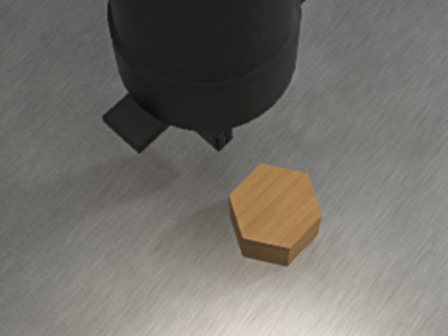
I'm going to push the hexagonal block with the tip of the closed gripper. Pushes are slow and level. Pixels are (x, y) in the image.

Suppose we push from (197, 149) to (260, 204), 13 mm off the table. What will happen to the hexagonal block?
It slides along with almost no turn.
